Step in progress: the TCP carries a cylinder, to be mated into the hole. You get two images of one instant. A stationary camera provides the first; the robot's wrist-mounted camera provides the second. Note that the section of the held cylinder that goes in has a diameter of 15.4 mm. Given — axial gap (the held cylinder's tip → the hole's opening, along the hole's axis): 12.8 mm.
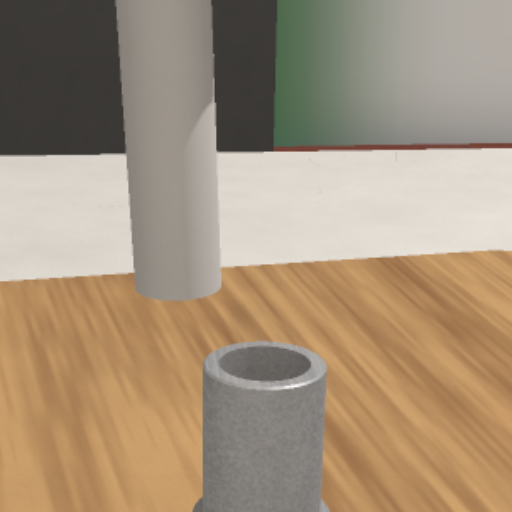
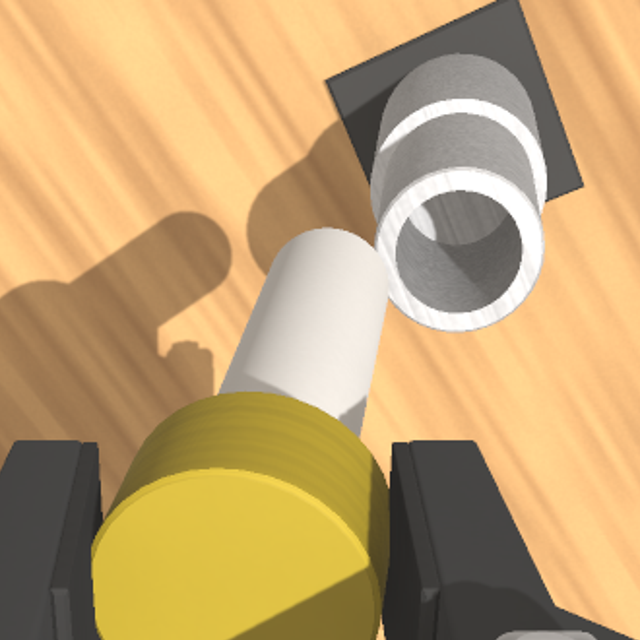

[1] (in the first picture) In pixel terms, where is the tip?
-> (178, 286)
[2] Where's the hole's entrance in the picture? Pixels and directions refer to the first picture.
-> (264, 363)
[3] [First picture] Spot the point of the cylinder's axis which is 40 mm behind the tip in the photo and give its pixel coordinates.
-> (166, 56)
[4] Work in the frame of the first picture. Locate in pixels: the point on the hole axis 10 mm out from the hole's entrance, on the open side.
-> (266, 311)
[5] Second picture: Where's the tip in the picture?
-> (328, 287)
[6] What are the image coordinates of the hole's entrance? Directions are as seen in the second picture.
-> (458, 253)
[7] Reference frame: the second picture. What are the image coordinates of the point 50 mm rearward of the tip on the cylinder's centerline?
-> (272, 468)
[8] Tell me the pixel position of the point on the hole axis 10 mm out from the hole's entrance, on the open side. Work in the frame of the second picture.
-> (458, 277)
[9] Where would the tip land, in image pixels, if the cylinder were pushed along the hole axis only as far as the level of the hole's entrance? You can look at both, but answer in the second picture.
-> (335, 256)
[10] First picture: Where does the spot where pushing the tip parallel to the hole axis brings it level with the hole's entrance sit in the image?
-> (179, 352)
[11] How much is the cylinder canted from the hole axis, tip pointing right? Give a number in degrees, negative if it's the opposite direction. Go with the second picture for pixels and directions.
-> 2
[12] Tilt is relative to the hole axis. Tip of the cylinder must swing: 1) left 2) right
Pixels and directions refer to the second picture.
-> 1
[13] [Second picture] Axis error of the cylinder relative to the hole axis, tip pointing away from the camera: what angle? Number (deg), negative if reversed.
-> -1
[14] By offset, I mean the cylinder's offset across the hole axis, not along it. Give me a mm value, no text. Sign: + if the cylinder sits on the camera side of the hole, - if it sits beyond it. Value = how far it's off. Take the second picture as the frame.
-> -1.8
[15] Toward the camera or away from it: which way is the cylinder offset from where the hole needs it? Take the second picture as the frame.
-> Away
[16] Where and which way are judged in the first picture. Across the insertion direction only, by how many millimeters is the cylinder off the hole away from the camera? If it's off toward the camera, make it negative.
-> +4.8 mm
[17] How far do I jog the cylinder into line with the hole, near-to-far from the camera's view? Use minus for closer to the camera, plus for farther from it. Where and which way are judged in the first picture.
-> -4.8 mm
